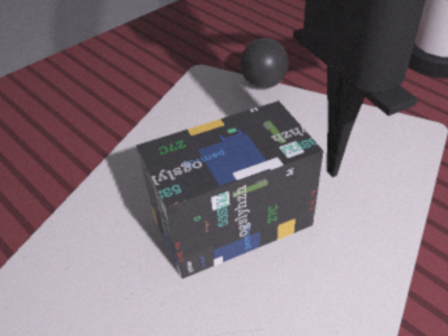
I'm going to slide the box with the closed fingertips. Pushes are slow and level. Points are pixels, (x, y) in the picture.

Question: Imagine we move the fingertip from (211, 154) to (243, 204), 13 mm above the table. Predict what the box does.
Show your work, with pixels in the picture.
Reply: In the picture, it goes mostly down.
The center of mass is at (231, 188). Projected to the push's height, it's at (232, 212).
The push's line passes right of the center of mass.
Pushing down, right of the center of mass, turns it clockwise.
Answer: It slides, and turns clockwise by about 20° (seen from above).
